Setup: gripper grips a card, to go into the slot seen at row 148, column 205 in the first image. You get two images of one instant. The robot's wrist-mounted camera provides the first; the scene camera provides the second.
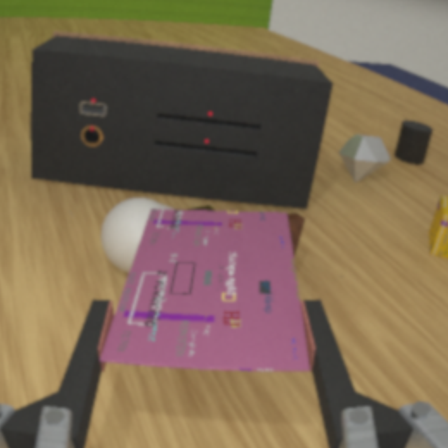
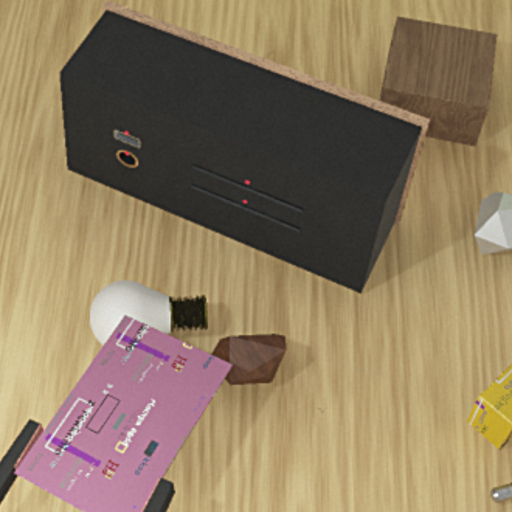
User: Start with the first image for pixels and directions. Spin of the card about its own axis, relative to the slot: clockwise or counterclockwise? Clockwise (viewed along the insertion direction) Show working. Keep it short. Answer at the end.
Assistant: Across its leading end, its midline runs from (154, 209) to (283, 213)
Matched to the slot, that would run from (154, 202) to (282, 219)
So it's rolled about 7° counterclockwise
Answer: Counterclockwise
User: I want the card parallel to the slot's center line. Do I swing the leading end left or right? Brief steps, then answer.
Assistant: Leading end at (218, 211)
50 mm back along its center line: (211, 286)
If it were straight, that would be at (221, 287)
The difference has a component of 10.3 px left
At about 3.21 px/mm, that's 10.3 / 3.21 = 3.2 mm
Its rear end leans asin(3.2 / 50) = 4° that way, so its leading end points right
Answer: Left
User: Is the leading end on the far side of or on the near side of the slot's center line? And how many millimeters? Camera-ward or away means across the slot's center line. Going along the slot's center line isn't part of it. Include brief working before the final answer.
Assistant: The first image: leading end at (218, 211), slot at (205, 148)
The second image: leading end at (177, 339), slot at (244, 207)
Let g be the gap along the axis, d the offset away from the first image's camera, and s the offset to the right in the first image
s ≈ 5.4 mm
In the first image it looks 24.9 mm out along the axis: 0.37 g + 0.93 d - 0.02 s = 24.9
In the second image it looks 64.3 mm out along the axis: 0.84 g + 0.51 d - 0.2 s = 64.3
Solving: g = 81.1 mm, d = -5.4 mm
Answer: 5.4 mm to the near side
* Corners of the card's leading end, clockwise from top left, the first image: (154, 208), (283, 212), (283, 214), (154, 210)
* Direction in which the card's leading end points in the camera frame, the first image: [0.06, -0.34, 0.94]
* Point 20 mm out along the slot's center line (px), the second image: (226, 238)
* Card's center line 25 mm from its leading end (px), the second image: (148, 384)
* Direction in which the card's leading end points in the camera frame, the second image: [0.53, -0.67, 0.51]
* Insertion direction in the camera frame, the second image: [0.47, -0.70, 0.54]
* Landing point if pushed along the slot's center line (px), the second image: (254, 203)
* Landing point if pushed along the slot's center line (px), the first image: (215, 139)
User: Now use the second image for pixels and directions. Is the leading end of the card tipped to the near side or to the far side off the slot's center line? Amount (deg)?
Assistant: 1° to the near side
